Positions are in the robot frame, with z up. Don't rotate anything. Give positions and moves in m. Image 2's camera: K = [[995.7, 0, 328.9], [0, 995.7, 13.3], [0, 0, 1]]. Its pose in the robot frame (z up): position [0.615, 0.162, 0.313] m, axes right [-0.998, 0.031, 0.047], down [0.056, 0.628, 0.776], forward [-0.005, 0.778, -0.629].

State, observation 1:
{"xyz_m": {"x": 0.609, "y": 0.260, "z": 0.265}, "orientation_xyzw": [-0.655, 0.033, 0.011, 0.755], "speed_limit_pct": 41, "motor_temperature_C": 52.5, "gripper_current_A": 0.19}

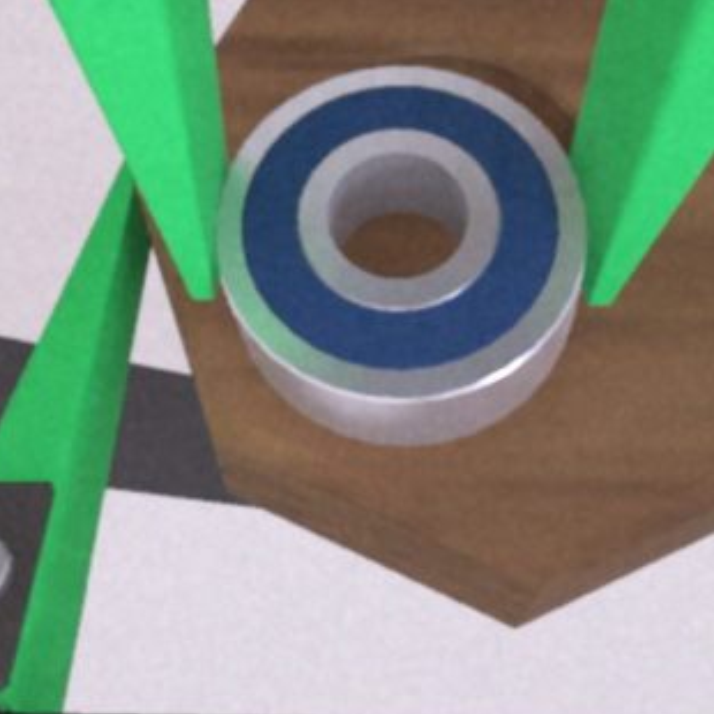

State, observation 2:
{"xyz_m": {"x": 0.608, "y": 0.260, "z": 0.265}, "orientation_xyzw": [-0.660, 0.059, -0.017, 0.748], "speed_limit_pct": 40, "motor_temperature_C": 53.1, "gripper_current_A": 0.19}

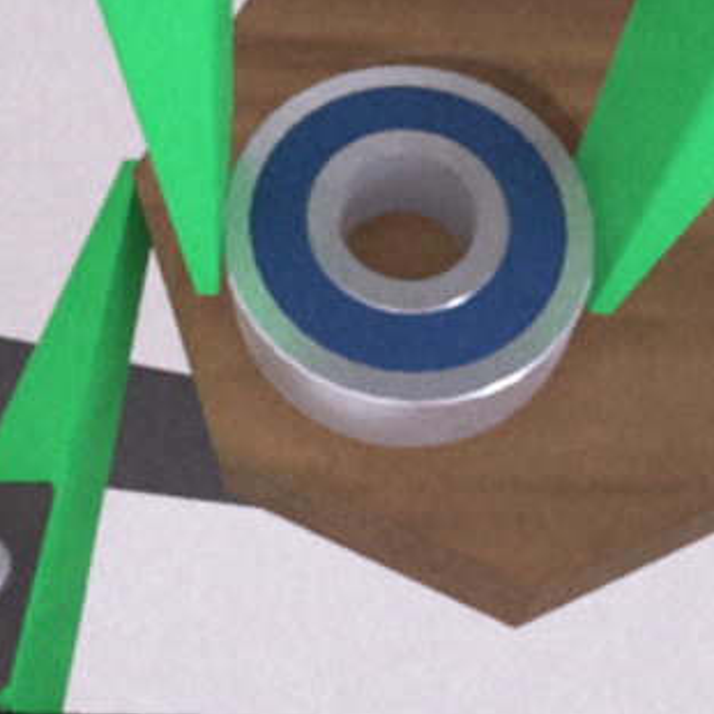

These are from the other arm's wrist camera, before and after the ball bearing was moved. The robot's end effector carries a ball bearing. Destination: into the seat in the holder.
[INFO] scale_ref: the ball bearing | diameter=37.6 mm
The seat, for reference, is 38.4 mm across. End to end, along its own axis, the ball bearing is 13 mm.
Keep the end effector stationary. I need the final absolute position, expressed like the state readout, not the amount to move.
{"x": 0.608, "y": 0.260, "z": 0.265}
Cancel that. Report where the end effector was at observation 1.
{"x": 0.609, "y": 0.260, "z": 0.265}
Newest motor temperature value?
53.1 C
